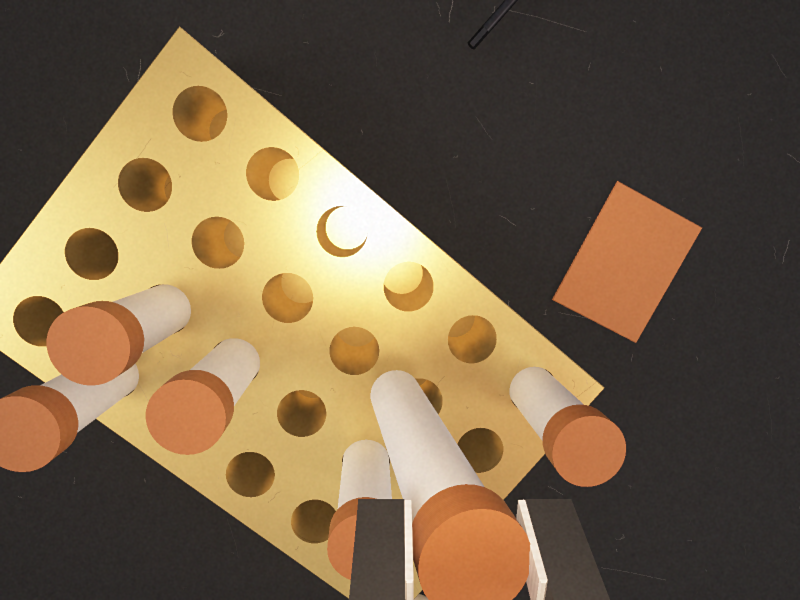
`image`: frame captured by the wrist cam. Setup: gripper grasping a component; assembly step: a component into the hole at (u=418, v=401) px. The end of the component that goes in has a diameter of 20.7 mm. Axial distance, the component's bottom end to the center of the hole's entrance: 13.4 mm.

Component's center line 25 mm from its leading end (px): (405, 414)

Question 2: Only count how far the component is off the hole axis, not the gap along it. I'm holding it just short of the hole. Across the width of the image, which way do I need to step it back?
To the right.

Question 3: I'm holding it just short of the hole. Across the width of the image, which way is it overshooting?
To the left.
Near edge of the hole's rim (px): (414, 378)
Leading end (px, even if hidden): (395, 393)
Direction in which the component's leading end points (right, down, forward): [-0.16, -0.14, 0.98]

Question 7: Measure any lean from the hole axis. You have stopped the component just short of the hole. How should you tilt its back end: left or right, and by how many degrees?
Left, 5.9°
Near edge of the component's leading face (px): (390, 372)

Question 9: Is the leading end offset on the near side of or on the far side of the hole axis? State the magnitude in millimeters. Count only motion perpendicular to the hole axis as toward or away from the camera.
Near side, 10.3 mm

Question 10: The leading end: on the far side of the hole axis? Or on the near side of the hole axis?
Near side
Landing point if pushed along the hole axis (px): (393, 383)
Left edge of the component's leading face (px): (373, 398)
